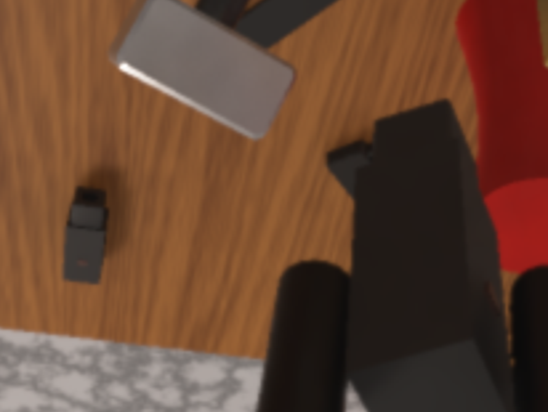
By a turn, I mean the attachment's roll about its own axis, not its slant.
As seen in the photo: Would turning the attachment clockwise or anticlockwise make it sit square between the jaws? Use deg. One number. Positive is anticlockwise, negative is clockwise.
-20.3
